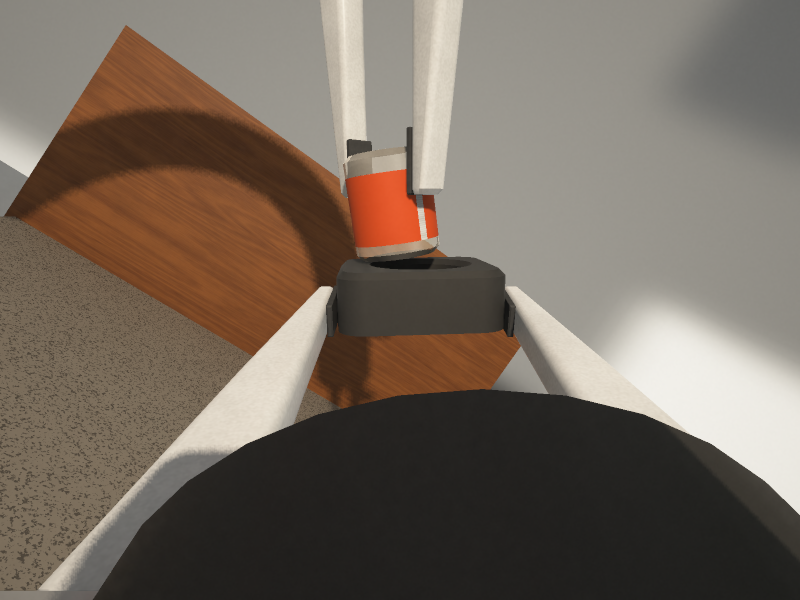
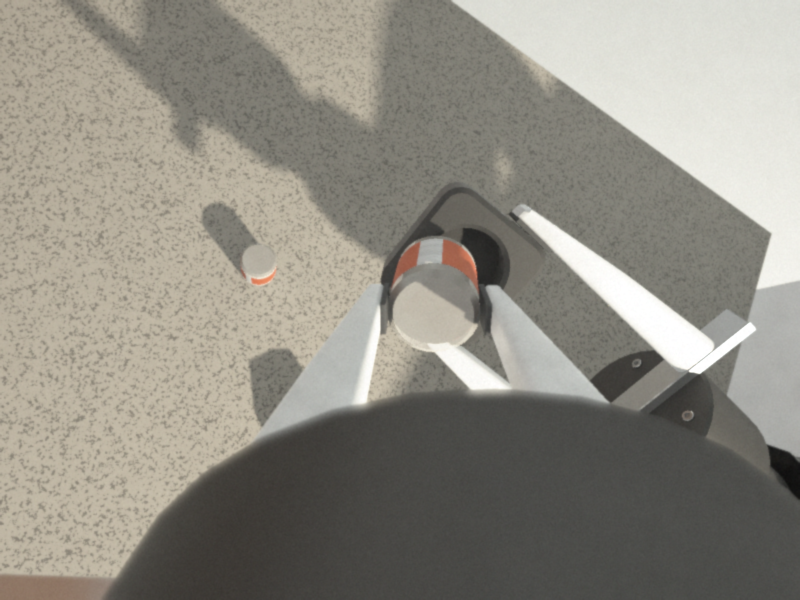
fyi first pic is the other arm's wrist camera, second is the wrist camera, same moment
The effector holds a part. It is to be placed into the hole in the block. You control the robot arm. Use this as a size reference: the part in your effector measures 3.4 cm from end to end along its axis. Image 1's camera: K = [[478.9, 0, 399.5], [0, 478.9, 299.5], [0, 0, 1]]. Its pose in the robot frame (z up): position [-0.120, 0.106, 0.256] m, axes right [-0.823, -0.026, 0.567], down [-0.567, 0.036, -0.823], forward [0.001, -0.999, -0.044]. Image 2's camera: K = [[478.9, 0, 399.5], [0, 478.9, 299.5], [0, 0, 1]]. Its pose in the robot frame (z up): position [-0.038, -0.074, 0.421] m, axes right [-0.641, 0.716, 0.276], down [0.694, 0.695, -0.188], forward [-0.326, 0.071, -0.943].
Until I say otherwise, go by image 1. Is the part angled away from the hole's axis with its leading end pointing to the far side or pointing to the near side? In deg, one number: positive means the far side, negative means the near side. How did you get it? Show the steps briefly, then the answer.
If it were straight, the part would be seen about 85° from end-on
It's seen about 83° from end-on
Its back end leans 85 - 83 = 2° to the near side, so its leading end points to the far side
So: 2

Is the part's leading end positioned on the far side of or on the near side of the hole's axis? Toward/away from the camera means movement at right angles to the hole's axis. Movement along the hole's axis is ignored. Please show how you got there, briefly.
Image 1: leading end at (398, 255), hole at (420, 263)
Image 2: leading end at (436, 271), hole at (464, 269)
Let g be the gap along the axis, d the offset away from image 1's camera, and s the offset to the right in image 1
s ≈ -7.3 mm
In image 1 it looks 2.9 mm out along the axis: 0.99 g + 0.11 d = 2.9
In image 2 it looks -2.3 mm out along the axis: 0.3 g - 0.85 d - 0.44 s = -2.3
Solving: g = 2.1 mm, d = 7.2 mm
So: far side

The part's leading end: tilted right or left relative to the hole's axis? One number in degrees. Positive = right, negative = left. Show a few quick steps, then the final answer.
Leading end at (398, 255)
30 mm back along its center line: (386, 166)
If it were straight, that would be at (397, 165)
The difference has a component of 11.0 px left
At about 3.0 px/mm, that's 11.0 / 3.0 = 3.7 mm
Its back end leans asin(3.7 / 30) = 7° that way, so its leading end points right
So: 7

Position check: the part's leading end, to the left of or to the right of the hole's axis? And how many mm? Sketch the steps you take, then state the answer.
Leading end at (398, 255), hole at (420, 263)
Gap along the axis ≈ 2.1 mm
Pushed straight in, it lands at (399, 261)
Its miss has a component of 21.5 px left
Scale that way ≈ 2.96 px/mm
Offset = 21.5 / 2.96 = 7.3 mm
So: left, 7.3 mm
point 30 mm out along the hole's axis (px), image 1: (420, 169)
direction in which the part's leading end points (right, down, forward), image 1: [0.13, 0.97, 0.21]
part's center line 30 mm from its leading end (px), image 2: (433, 308)
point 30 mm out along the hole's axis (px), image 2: (472, 296)
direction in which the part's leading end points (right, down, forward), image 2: [0.10, -0.44, 0.89]
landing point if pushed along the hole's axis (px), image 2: (436, 269)
